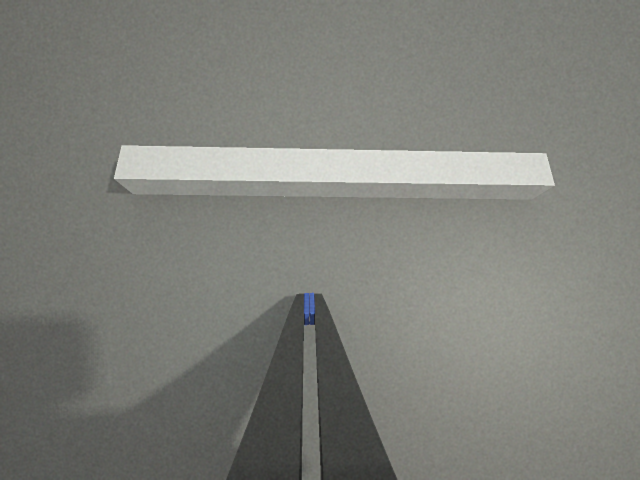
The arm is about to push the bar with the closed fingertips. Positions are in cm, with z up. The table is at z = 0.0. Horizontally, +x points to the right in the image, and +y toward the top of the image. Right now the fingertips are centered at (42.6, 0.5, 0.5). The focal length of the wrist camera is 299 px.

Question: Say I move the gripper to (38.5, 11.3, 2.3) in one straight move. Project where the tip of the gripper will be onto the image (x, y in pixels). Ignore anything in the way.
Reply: (234, 87)

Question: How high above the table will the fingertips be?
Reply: 2.3 cm

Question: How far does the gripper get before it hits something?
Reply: About 5.8 cm

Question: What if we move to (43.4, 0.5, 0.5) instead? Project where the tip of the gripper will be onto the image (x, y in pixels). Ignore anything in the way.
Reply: (325, 298)
